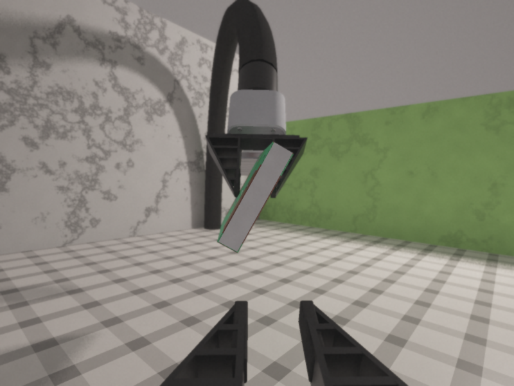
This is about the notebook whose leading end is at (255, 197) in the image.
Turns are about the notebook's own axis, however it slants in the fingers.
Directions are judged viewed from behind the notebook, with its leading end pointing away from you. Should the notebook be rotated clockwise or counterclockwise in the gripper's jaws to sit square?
Clockwise
